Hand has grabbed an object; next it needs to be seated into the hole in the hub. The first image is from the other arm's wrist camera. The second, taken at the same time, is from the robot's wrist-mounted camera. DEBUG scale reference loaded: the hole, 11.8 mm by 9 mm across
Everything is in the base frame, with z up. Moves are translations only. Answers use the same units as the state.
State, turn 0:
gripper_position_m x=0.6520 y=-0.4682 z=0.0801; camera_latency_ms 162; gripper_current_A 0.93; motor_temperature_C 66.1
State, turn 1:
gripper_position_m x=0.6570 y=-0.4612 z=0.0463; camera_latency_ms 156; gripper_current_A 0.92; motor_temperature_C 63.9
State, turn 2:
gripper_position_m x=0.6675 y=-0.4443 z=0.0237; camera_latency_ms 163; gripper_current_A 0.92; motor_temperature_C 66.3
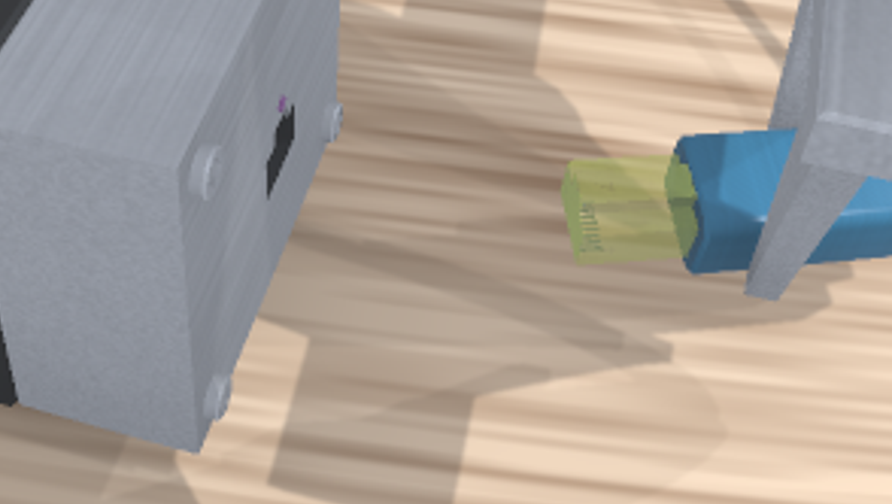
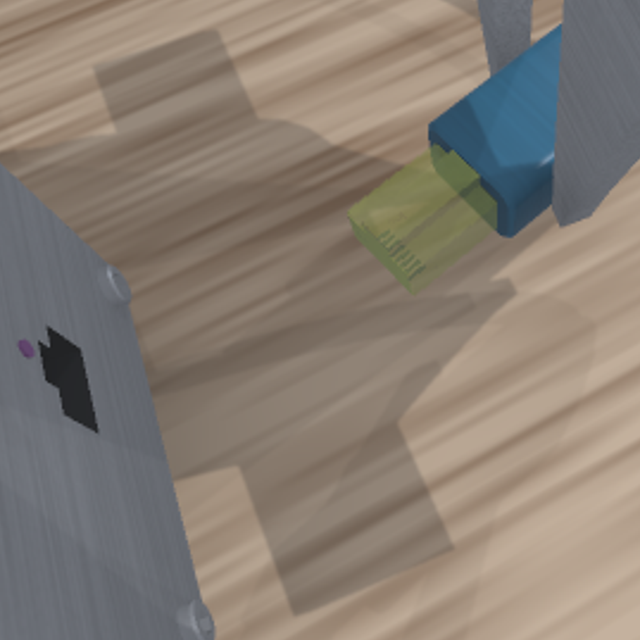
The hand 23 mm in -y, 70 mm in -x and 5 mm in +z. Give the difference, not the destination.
x=-0.0700 y=-0.0230 z=0.0050
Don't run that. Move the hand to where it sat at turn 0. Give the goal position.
x=0.6520 y=-0.4682 z=0.0801
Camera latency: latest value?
163 ms
